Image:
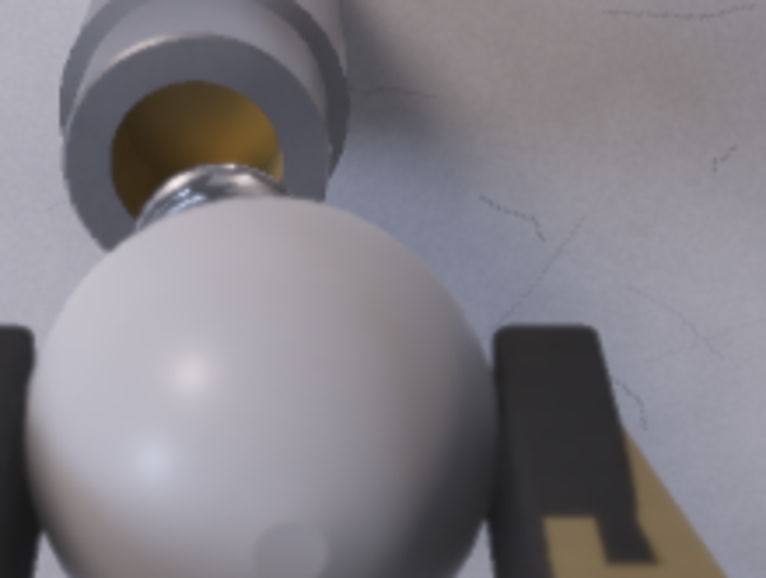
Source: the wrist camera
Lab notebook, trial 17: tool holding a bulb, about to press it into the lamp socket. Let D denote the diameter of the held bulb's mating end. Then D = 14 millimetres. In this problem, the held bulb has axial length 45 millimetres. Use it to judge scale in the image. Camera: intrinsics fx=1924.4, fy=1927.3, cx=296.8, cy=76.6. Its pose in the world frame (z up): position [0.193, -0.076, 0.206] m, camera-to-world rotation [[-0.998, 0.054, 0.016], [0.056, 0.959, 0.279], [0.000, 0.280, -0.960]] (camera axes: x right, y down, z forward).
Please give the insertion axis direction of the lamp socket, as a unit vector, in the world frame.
[0.00, 0.00, -1.00]
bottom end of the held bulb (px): [221, 246]
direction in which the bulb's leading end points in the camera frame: [-0.12, -0.28, 0.95]
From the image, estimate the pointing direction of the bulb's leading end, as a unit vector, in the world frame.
[0.12, -0.01, -0.99]
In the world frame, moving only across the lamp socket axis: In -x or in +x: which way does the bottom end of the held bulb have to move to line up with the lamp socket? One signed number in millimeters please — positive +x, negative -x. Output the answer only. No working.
2.7
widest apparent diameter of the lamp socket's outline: 172 px
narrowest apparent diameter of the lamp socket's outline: 162 px
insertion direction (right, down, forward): [0.00, -0.28, 0.96]
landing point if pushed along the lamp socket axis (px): [228, 173]
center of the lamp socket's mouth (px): [195, 163]
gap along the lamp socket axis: 16.9 mm
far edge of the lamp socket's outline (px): [185, 243]
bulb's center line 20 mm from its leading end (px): [245, 356]
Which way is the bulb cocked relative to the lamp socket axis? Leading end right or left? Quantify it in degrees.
7° left
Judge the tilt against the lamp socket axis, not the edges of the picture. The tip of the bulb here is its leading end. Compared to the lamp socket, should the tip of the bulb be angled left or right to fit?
Right.
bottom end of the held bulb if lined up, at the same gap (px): [184, 235]
